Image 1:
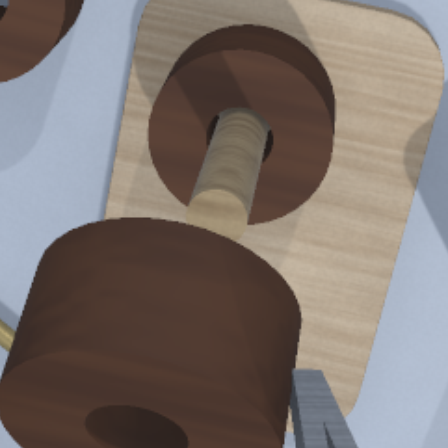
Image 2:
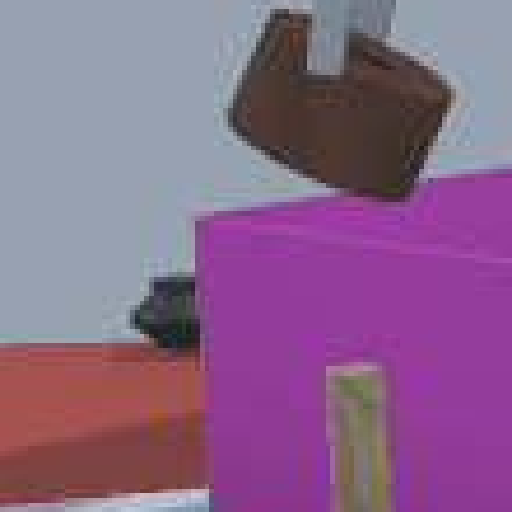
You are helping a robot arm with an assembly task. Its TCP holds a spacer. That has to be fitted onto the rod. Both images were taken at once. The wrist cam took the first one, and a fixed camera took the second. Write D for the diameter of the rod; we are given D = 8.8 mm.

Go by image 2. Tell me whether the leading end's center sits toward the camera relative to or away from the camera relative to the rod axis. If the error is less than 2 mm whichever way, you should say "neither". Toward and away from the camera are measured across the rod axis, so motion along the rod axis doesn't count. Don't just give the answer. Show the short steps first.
Image 2: leading end at [317, 156], rod at [353, 369]
Image 1: leading end at [167, 302], rod at [216, 218]
Let g be the gap along the axis, d the offset away from image 2's camera, and s the offset to the right in image 2
s ≈ -3.7 mm
In image 2 it looks 32.3 mm out along the axis: 0.98 g + 0.18 d = 32.3
In image 1 it looks -2.8 mm across the axis (right is positive): 0.92 d + 0.39 s = -2.8
Solving: g = 33.2 mm, d = -1.5 mm
Final answer: neither
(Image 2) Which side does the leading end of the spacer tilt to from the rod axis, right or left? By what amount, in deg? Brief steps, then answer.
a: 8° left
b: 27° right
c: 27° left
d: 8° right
Leading end at [317, 156]
10 mm back along its center line: [343, 97]
If it were straight, that would be at [314, 90]
The difference has a component of 28.9 px right
At about 6.49 px/mm, that's 28.9 / 6.49 = 4.5 mm
Its tail end leans asin(4.5 / 10) = 27° that way, so its leading end points left
Final answer: c
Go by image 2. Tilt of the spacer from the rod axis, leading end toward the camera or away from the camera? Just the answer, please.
Away
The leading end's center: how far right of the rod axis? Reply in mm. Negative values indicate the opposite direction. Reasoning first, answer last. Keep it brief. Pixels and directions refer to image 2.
Leading end at [317, 156], rod at [353, 369]
Gap along the axis ≈ 33.2 mm
Pushed straight on, it lands at [330, 372]
Its miss has a component of 23.9 px left
Scale that way ≈ 6.48 px/mm
Offset = 23.9 / 6.48 = 3.7 mm
Final answer: -3.7
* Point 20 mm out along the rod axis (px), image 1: [198, 280]
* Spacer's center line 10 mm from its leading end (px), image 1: [150, 376]
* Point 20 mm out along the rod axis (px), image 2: [346, 239]
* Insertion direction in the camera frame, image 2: [0.06, 1.00, -0.01]
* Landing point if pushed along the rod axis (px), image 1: [202, 194]
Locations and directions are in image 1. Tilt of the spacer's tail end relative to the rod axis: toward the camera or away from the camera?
Away
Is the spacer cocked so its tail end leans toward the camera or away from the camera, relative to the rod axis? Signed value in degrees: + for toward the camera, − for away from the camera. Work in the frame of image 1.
-27
